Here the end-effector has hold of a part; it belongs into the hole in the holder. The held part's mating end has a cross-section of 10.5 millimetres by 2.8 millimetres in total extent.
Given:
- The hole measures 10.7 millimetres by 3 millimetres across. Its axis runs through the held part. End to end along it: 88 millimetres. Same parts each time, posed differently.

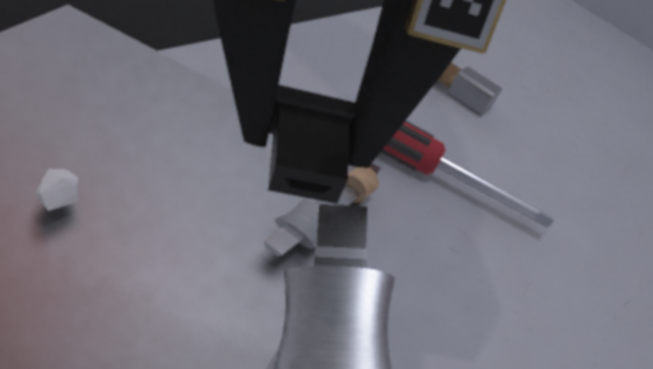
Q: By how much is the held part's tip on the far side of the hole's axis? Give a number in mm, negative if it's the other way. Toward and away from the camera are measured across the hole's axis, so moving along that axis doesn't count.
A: -0.9
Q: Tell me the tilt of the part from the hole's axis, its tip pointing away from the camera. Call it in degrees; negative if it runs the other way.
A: 2
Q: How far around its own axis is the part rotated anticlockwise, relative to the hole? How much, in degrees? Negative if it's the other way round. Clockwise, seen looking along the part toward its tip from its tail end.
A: 16
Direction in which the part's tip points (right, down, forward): [0.07, -0.86, 0.51]
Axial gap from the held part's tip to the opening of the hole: 6.8 mm

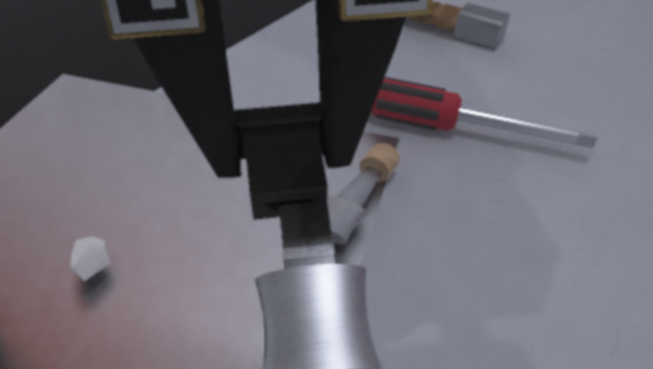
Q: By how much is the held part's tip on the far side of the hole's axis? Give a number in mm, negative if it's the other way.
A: 1.0
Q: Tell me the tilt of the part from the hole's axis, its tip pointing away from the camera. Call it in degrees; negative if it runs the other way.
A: 2
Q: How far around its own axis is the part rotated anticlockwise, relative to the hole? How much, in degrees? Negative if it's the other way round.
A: 2
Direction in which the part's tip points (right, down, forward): [-0.10, -0.86, 0.49]
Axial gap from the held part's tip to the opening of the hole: 0.4 mm

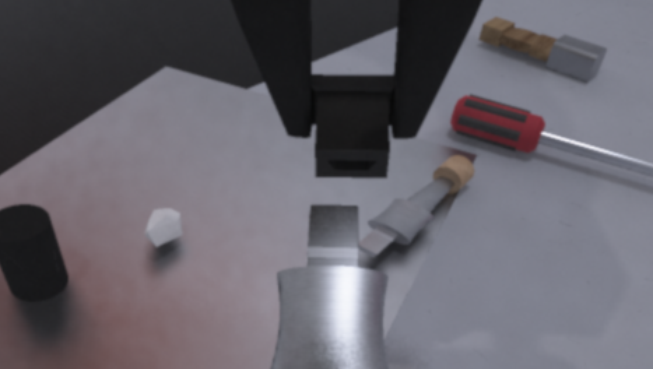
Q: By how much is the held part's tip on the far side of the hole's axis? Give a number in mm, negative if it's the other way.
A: 1.6
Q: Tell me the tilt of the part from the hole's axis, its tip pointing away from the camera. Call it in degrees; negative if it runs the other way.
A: 0
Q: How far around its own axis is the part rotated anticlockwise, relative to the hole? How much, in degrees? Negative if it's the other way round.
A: -1
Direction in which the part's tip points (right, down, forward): [0.03, -0.86, 0.51]
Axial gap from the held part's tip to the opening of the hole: 11.3 mm

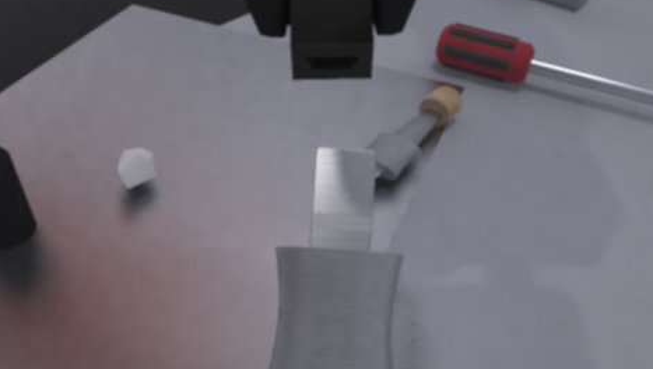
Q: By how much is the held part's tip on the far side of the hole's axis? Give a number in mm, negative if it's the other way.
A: -4.0
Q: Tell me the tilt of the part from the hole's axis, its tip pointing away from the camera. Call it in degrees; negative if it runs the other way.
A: -27
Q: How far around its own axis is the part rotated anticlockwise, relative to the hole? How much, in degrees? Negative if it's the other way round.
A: 0
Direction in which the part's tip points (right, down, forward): [0.07, -1.00, -0.01]
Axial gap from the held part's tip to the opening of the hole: 26.7 mm

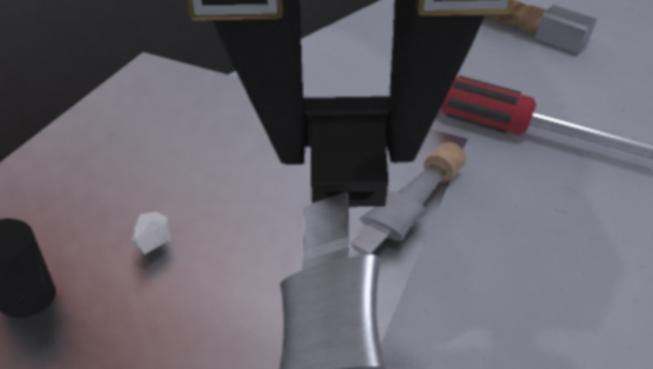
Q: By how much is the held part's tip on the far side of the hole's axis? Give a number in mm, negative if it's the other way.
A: -0.4
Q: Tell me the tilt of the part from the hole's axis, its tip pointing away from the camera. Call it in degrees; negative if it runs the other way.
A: 1
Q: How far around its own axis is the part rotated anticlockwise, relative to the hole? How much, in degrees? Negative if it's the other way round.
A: 28
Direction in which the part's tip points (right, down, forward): [0.01, -0.88, 0.47]
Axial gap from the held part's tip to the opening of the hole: 1.8 mm

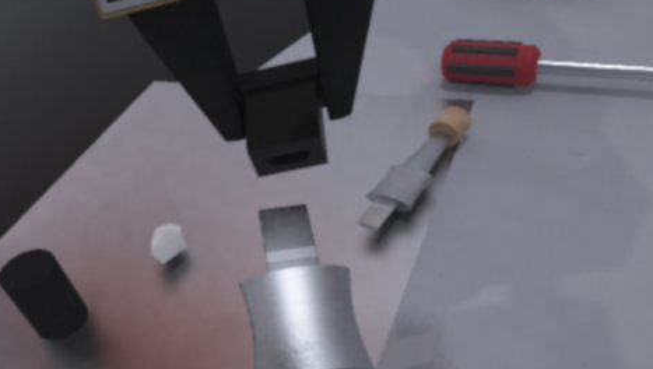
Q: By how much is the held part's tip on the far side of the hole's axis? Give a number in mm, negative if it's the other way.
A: 3.1
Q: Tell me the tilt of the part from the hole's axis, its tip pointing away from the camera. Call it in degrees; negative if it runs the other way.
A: 2
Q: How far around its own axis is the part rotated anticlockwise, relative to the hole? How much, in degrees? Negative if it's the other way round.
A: -13
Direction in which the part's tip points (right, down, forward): [-0.18, -0.85, 0.50]
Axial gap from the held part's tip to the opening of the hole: 11.8 mm

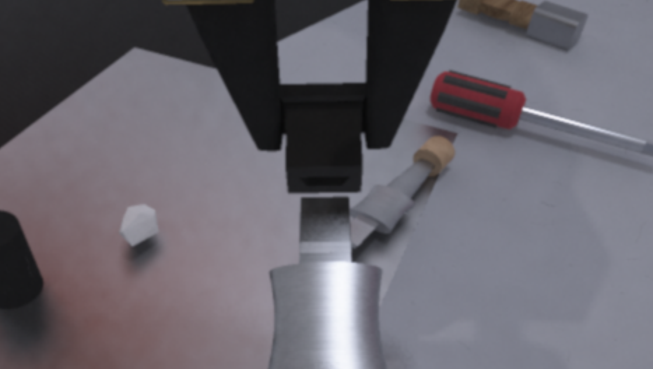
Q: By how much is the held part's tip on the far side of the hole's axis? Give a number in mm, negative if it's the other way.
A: 0.0
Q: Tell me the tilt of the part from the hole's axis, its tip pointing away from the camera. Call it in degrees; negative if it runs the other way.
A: 0
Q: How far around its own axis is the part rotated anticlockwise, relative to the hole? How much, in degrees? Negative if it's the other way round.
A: 0
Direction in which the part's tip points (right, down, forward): [-0.01, -0.89, 0.46]
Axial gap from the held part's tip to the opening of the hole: 5.2 mm
